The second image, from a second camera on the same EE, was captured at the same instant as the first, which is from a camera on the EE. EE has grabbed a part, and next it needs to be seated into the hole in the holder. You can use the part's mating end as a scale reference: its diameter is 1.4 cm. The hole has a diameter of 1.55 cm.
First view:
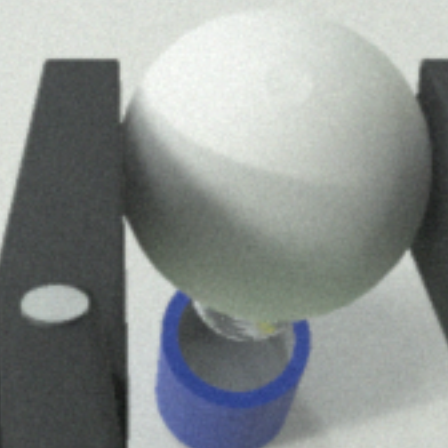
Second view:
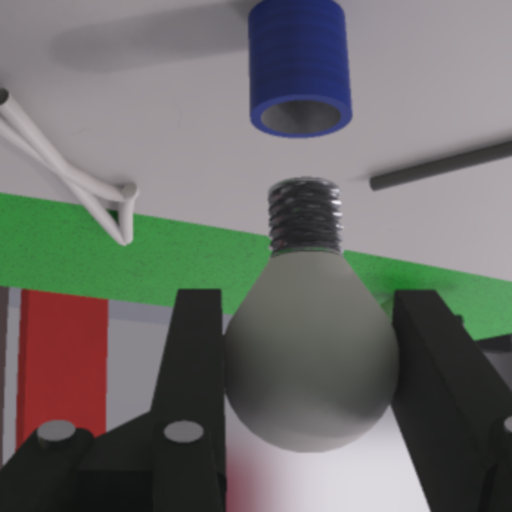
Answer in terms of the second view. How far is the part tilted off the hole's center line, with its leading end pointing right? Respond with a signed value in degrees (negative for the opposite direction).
-0.4
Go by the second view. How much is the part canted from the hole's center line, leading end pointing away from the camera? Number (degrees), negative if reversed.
-0.3
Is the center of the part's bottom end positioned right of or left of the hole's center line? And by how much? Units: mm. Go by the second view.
0.0 mm
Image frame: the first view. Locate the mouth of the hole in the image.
(235, 335)
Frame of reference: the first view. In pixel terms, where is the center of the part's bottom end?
(245, 290)
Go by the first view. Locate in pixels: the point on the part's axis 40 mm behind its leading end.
(279, 127)
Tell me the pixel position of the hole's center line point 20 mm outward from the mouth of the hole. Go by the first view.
(249, 274)
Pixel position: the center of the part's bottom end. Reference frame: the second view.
(303, 189)
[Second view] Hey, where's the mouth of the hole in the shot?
(301, 117)
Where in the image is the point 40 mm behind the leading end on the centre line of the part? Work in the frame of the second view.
(310, 405)
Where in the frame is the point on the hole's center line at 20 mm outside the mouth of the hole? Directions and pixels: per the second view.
(304, 215)
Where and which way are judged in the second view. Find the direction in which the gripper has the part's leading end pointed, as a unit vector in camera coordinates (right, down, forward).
[-0.01, -0.98, 0.19]
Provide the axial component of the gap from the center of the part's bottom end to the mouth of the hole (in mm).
14.7 mm
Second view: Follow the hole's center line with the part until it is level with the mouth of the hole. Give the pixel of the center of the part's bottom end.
(301, 118)
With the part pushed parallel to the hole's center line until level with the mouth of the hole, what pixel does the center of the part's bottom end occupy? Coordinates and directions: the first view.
(235, 333)
